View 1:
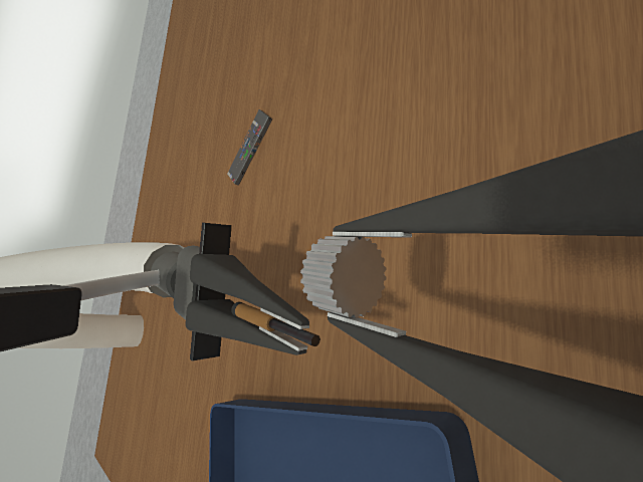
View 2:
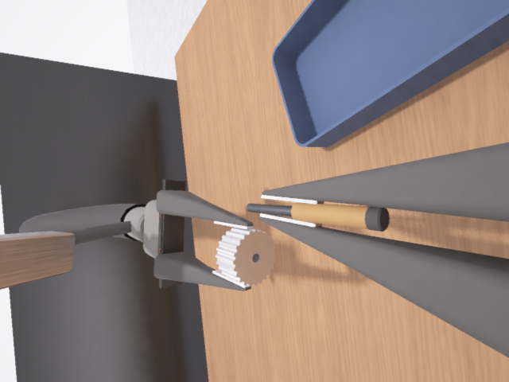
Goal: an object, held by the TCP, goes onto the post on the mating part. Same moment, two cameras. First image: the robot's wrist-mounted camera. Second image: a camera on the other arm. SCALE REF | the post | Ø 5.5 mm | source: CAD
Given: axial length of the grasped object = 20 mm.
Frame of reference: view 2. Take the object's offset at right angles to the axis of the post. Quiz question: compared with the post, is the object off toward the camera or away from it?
Away from it
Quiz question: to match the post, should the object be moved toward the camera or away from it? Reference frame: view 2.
Toward it
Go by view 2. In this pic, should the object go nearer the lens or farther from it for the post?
Nearer
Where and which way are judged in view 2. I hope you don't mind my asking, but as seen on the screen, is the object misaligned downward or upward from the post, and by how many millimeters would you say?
Downward, 29.7 mm
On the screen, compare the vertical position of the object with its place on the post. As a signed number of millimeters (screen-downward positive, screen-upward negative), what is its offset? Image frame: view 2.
+29.7 mm
